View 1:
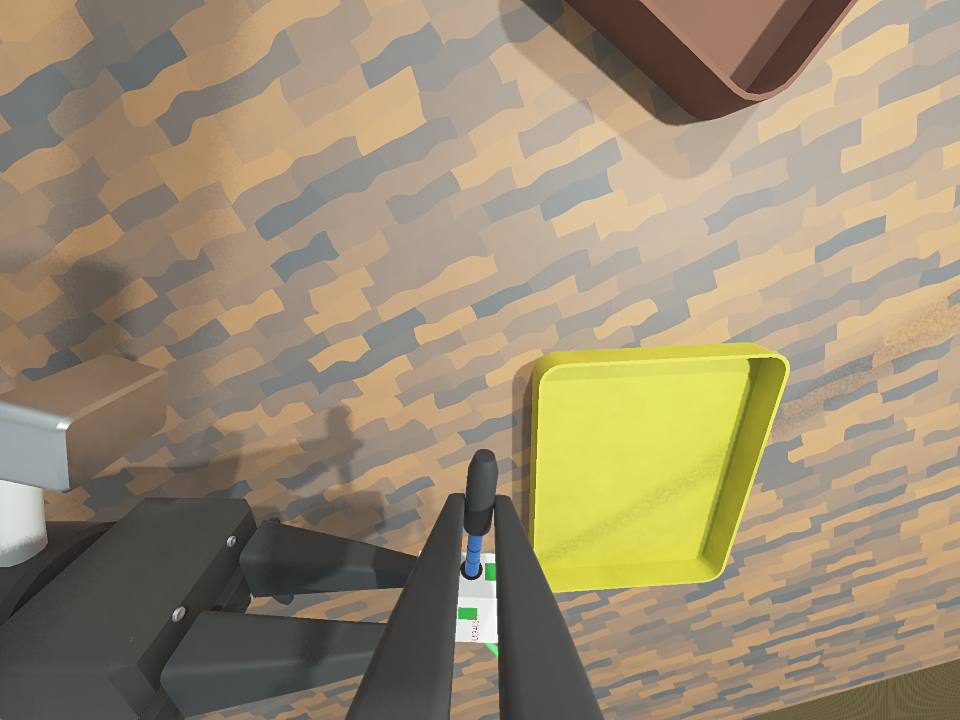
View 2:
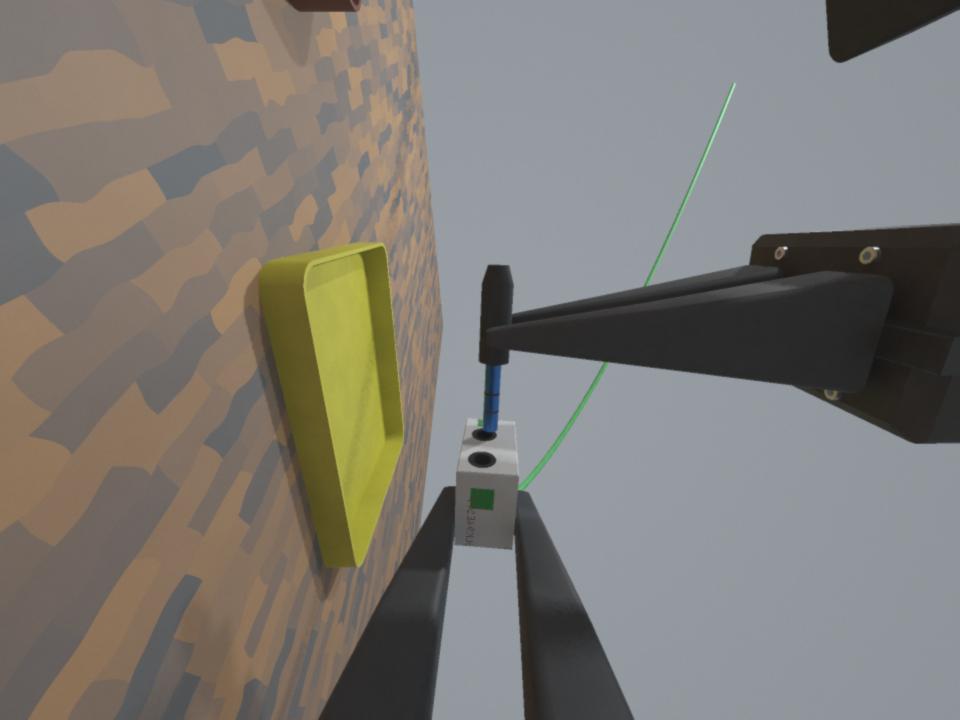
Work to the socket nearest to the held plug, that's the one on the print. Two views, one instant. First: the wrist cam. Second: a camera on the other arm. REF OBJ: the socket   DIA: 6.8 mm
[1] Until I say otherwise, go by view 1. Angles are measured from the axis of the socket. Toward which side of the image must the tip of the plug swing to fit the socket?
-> Right

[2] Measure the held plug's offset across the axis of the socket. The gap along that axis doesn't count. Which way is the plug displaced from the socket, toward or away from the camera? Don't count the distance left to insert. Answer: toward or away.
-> toward

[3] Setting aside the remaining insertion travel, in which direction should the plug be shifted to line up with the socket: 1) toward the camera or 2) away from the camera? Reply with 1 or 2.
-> 2

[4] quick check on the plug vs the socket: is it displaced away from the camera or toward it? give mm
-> toward the camera, 2 mm
